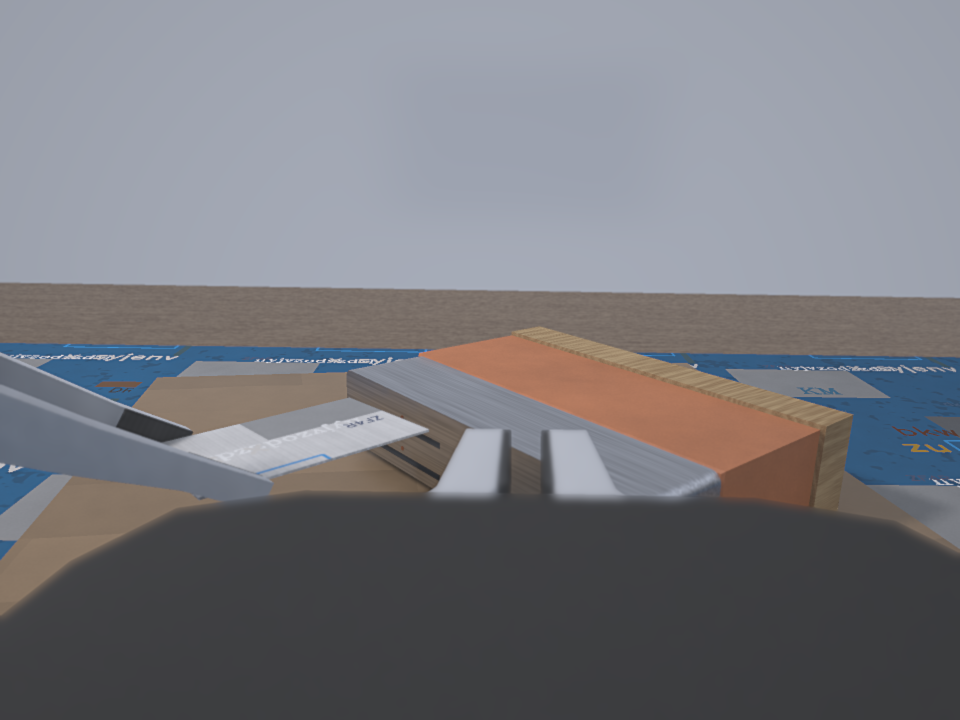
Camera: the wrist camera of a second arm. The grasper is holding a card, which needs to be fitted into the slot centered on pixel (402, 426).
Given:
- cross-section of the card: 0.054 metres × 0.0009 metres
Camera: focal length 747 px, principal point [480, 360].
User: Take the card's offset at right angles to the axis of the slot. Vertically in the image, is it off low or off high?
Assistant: High
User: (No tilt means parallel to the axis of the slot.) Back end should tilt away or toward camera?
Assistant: away
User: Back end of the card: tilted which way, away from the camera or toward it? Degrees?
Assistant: Toward the camera, 3°
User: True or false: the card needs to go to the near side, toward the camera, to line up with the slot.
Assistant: False
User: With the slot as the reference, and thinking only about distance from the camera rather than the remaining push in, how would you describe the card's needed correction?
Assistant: Further from the camera
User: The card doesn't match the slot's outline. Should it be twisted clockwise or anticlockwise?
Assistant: clockwise
